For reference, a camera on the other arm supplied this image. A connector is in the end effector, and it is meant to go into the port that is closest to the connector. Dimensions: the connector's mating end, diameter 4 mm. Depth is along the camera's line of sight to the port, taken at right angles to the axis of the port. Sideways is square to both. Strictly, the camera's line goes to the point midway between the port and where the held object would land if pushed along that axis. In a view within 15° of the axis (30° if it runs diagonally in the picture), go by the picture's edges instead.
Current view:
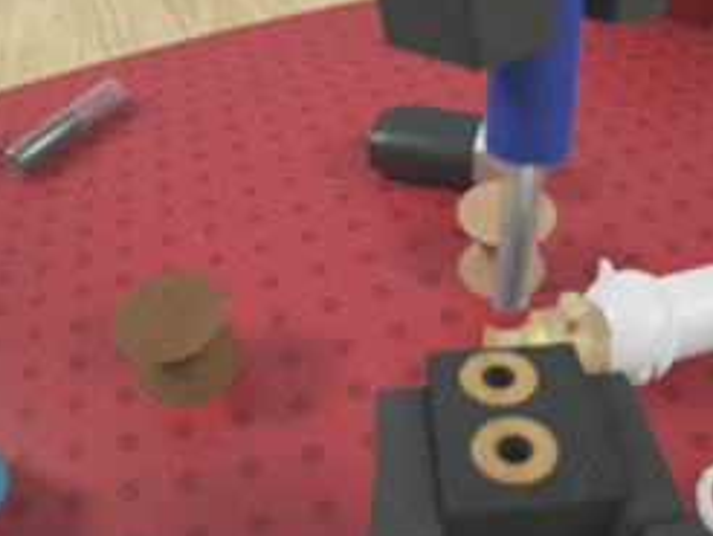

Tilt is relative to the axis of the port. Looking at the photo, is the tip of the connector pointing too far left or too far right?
It's pointing too far left.
